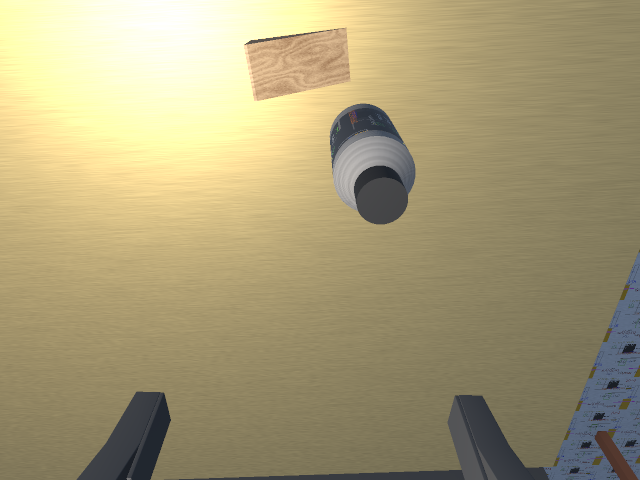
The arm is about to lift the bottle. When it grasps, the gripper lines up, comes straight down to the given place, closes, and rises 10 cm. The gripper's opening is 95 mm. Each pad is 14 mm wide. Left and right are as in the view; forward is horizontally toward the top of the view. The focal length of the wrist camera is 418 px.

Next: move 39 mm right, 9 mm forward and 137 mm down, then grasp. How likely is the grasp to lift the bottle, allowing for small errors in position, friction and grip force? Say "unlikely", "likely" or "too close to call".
too close to call

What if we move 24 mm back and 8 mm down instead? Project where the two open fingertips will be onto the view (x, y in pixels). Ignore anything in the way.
(186, 429) and (435, 431)

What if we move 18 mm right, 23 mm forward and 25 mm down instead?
(228, 304) and (491, 308)

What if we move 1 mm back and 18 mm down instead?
(183, 366) and (437, 369)
